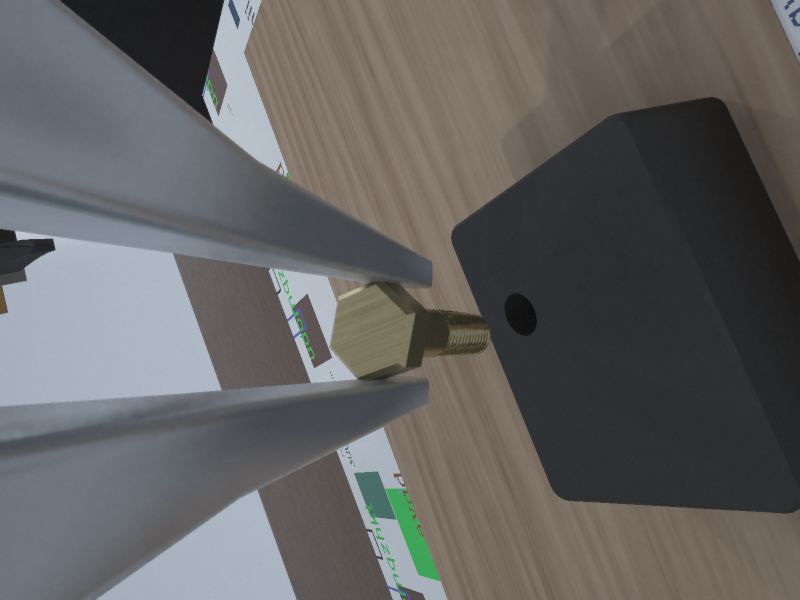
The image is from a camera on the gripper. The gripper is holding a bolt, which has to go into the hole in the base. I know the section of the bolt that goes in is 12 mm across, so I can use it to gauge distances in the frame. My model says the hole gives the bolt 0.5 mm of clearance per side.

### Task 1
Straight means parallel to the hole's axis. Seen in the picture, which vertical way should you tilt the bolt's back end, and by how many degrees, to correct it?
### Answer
Down, 9°
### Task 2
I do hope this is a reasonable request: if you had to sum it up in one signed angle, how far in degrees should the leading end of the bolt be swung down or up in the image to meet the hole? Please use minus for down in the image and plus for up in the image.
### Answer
+9°
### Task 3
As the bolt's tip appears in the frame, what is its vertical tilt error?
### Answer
Tip tilted down
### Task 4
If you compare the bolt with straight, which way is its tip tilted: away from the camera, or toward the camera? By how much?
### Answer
Away from the camera, 34 degrees
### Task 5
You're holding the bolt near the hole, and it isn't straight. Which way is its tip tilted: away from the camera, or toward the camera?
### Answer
away
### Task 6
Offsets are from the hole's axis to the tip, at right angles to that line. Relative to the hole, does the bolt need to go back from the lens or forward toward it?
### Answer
Forward toward the lens, 2 mm.
